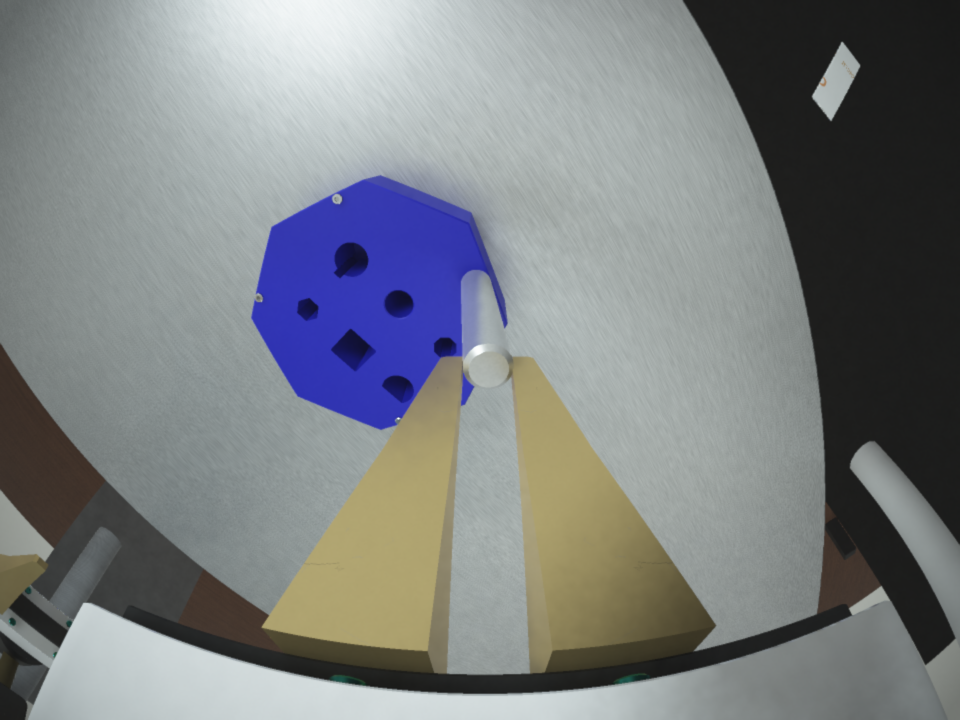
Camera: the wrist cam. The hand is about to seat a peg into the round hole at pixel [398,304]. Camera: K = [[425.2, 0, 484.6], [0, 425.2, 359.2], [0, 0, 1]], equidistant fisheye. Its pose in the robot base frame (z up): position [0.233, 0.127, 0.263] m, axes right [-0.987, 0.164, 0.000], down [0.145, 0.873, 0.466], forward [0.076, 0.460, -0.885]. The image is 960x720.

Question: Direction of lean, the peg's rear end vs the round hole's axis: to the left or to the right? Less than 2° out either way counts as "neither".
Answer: right

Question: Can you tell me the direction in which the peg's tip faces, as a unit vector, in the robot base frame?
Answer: [0.07, 0.03, -1.00]

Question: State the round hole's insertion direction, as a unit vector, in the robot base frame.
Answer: [0.00, 0.00, -1.00]

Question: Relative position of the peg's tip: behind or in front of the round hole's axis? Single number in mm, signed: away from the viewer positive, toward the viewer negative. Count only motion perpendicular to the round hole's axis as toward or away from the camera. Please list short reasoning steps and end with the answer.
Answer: Tip at (475, 283), round hole at (398, 304)
Gap along the axis ≈ 1.4 mm
Pushed straight in, it lands at (476, 282)
Its miss has a component of 44.4 px toward the viewer
Scale that way ≈ 1.85 px/mm
Offset = 44.4 / 1.85 = 24.0 mm
Final answer: -24.0

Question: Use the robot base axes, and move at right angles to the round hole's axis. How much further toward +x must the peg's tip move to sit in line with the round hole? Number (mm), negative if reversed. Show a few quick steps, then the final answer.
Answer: Move to the right ≈ -33.9 mm, along [-0.88, 0.48, 0.00]
Move away from the viewer ≈ 24.0 mm, along [0.48, 0.88, 0.00]
x: -33.9 × -0.88 + 24.0 × 0.48 = 41.4 mm
Final answer: 41.4

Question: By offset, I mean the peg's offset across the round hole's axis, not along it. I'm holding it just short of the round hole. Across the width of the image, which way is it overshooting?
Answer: To the right.

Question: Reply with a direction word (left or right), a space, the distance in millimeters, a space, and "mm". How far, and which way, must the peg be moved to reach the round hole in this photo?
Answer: left 33.9 mm

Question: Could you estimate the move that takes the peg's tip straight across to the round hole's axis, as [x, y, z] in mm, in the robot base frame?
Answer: [41.3, 4.6, 0.0]

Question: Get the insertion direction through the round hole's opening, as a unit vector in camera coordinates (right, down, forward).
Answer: [0.00, -0.47, 0.88]

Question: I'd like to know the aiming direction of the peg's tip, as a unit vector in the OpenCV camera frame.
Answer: [-0.06, -0.43, 0.90]

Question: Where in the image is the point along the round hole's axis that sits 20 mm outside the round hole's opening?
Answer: (391, 319)

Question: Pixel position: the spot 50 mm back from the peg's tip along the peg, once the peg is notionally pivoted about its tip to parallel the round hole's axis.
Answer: (473, 322)
